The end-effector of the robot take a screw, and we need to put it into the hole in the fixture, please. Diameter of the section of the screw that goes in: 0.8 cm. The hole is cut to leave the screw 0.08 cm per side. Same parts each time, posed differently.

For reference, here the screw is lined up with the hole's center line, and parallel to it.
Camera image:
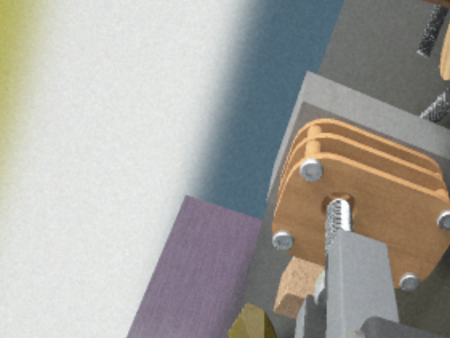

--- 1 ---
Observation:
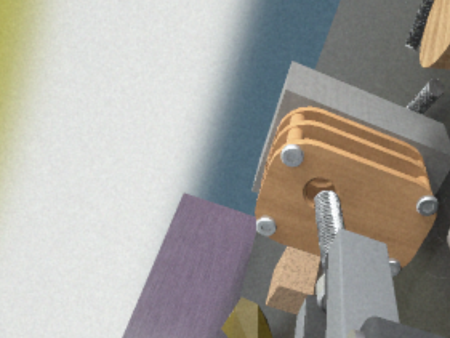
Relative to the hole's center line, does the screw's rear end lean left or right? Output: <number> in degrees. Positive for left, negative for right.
-6
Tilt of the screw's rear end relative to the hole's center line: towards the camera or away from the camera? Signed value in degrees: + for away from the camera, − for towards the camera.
5
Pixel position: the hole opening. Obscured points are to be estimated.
(320, 193)
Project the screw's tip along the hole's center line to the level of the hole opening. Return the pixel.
(327, 189)

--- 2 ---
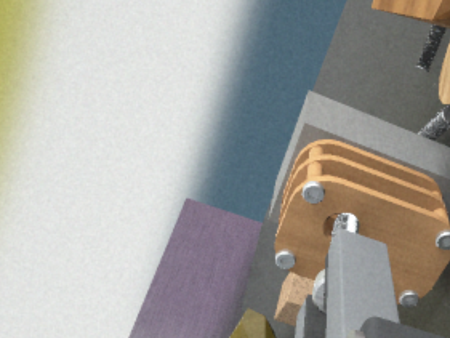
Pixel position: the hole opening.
(340, 228)
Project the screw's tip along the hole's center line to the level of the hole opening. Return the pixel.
(346, 222)

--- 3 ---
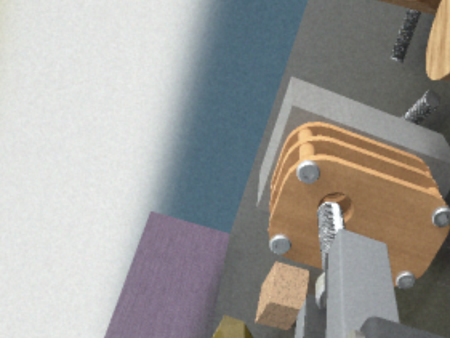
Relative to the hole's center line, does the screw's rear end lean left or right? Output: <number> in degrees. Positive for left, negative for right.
0
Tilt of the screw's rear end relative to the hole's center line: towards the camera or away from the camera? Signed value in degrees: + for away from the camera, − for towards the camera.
0
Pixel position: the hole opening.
(335, 209)
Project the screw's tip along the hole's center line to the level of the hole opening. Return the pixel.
(329, 209)

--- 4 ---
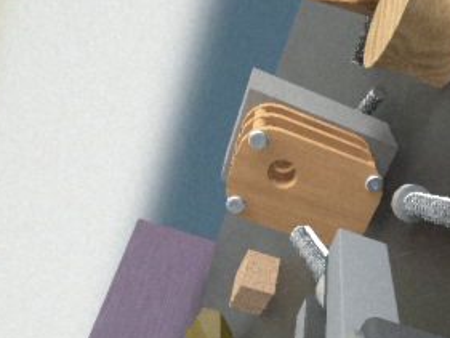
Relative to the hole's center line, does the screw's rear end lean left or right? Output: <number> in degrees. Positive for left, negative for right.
-13
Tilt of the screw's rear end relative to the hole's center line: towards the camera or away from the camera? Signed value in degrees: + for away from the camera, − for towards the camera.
-9
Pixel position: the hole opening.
(283, 173)
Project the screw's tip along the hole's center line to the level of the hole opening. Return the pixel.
(299, 185)

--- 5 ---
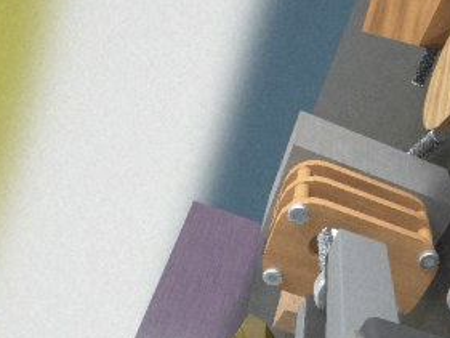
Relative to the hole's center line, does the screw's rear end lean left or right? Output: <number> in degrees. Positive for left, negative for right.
-4
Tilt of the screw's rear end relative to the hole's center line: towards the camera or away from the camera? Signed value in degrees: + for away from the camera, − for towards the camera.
-15
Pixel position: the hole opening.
(325, 247)
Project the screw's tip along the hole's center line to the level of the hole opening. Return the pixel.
(329, 235)

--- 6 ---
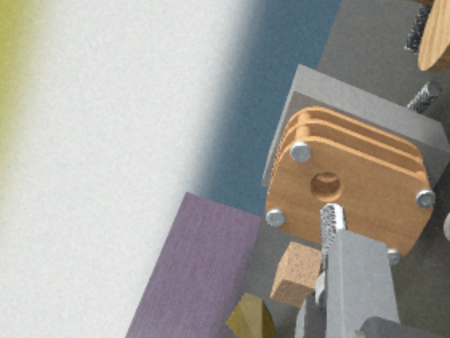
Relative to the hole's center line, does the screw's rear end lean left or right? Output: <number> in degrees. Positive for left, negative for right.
-3
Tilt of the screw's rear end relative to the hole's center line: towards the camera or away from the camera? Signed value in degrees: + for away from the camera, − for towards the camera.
-2
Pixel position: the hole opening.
(326, 187)
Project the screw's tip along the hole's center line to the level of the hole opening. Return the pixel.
(333, 183)

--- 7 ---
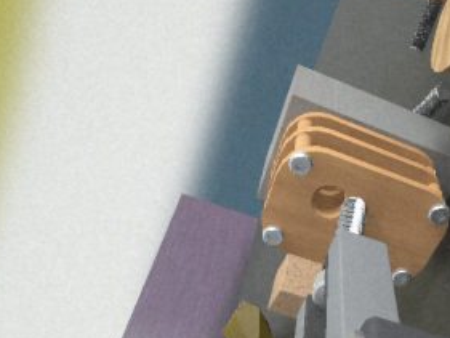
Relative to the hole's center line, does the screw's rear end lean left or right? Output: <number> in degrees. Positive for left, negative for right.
8
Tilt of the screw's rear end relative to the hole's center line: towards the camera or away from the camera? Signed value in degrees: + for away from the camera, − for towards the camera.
1
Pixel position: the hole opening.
(329, 202)
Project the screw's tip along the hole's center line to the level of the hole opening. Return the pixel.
(354, 206)
